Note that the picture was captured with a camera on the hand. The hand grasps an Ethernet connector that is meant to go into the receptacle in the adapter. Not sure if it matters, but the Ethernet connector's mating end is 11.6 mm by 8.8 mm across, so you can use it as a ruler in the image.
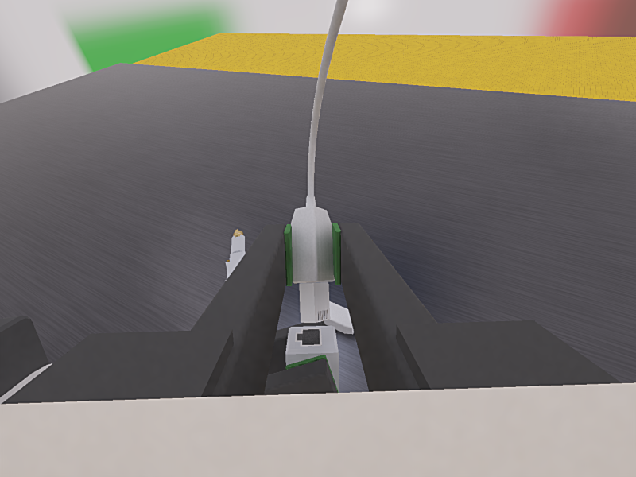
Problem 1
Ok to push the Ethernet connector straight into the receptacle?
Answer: Not yet. Tilt the Ethernet connector's back end 21.2° toward the camera, pivoting on its tip. Twist it 31.4° counterclockwise, as seen from its back end. Shift the Ethernet connector 2.1 mm left and 3.1 mm away from the camera. Then guide it straight in.
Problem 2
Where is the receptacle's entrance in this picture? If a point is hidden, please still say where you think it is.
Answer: (311, 336)
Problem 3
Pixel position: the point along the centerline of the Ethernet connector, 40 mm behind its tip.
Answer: (311, 221)
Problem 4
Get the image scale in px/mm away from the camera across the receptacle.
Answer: 1.3
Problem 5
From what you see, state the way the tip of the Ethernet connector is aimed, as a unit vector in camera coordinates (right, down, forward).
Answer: [0.04, 0.99, -0.13]
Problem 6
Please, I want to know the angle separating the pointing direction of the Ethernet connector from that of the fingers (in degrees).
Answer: 111.1°
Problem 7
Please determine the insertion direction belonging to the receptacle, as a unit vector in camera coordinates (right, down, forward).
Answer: [0.02, 0.97, 0.23]
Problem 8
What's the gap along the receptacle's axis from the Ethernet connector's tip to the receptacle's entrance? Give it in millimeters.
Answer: 8.7 mm
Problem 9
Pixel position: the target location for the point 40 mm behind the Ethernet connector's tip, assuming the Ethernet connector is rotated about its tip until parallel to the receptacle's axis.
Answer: (313, 220)
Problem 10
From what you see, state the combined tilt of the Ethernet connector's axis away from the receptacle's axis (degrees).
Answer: 21.2°
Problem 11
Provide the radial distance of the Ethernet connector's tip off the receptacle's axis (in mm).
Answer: 3.7 mm
